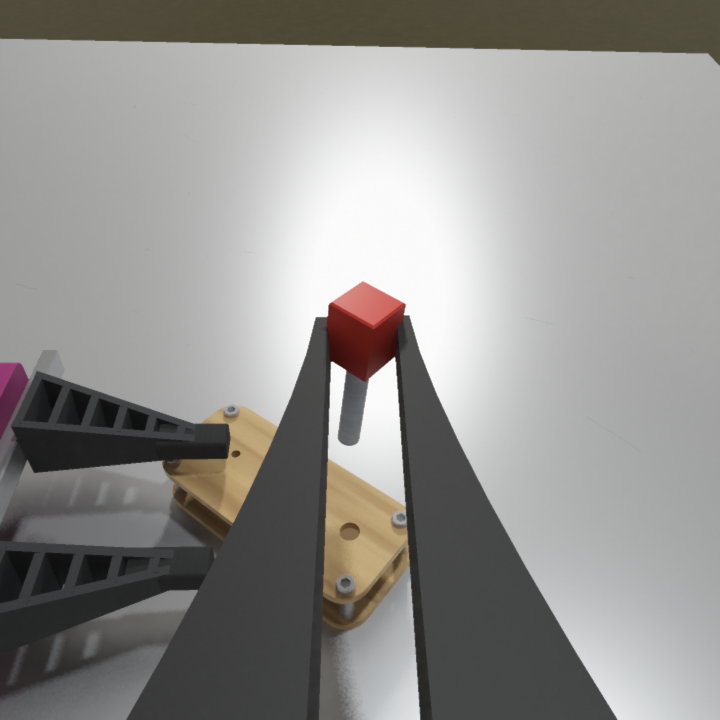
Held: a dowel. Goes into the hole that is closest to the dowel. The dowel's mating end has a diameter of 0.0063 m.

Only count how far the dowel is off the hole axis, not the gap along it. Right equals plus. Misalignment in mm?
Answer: 1 mm
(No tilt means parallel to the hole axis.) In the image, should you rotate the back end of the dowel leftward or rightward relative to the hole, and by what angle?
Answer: Leftward, 7°
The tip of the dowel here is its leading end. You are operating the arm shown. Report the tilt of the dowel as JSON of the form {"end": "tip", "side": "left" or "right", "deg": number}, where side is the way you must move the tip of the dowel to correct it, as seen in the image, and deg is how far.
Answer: {"end": "tip", "side": "right", "deg": 7}
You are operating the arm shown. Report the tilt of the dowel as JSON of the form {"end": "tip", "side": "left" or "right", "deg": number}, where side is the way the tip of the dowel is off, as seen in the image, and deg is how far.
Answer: {"end": "tip", "side": "left", "deg": 7}
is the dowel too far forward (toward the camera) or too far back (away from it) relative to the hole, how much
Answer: too far back, 3 mm
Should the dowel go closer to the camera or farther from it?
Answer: Closer
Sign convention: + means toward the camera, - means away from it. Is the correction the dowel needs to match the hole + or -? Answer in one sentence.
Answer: The correction is +.
